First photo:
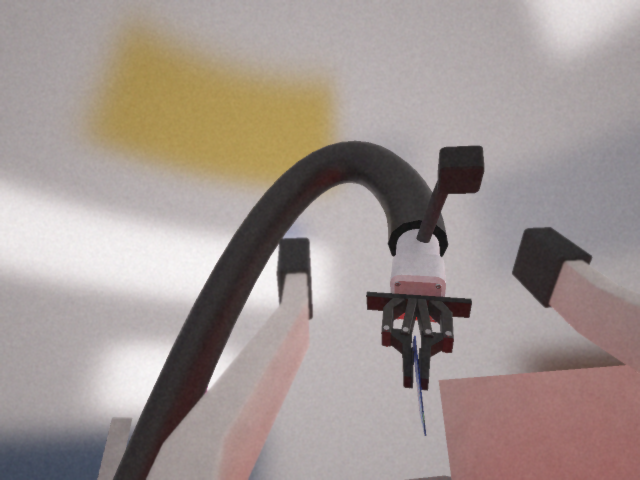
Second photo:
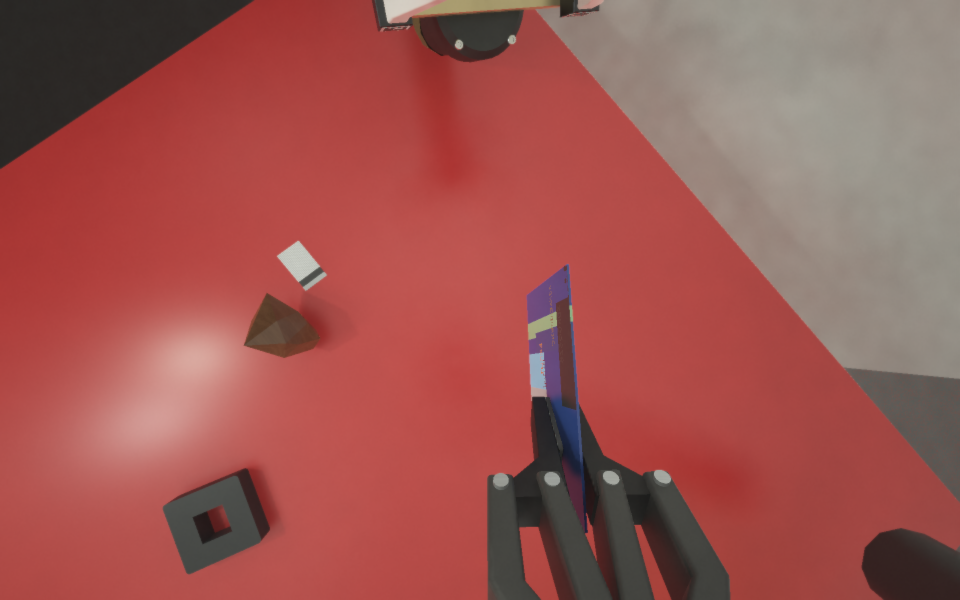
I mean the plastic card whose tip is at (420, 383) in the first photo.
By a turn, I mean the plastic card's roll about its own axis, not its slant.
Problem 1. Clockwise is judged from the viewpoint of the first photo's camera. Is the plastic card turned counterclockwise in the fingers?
Yes
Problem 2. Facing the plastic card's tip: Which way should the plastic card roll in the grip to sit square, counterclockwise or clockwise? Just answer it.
Clockwise
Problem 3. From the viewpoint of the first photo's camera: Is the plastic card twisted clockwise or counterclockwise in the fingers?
Counterclockwise
